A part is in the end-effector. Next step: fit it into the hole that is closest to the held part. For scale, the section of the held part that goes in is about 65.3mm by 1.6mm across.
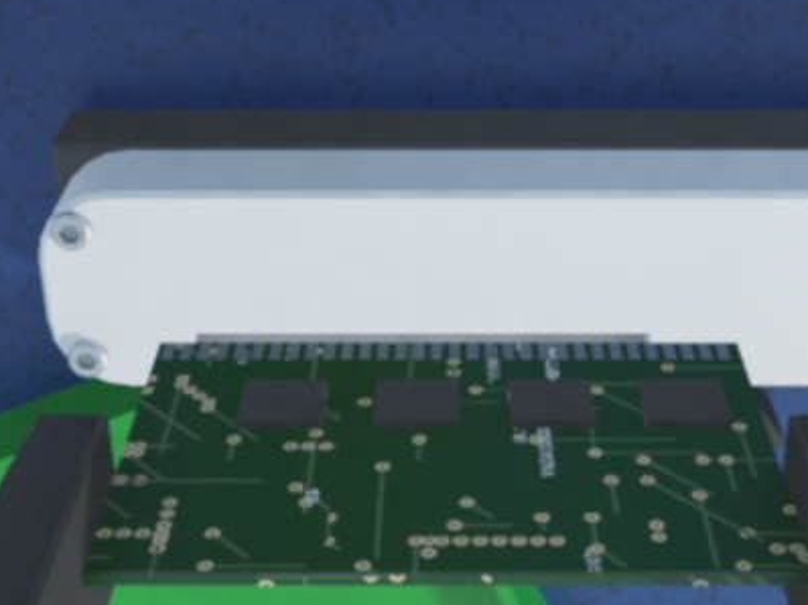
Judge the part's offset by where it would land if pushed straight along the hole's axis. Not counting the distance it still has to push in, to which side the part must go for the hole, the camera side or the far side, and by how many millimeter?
To the far side, 23.0 mm.
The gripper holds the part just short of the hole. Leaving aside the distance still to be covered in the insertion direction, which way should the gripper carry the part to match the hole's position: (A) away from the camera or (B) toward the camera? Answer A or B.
A
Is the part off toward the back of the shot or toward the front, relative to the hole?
Toward the front
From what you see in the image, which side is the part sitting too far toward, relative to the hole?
The right
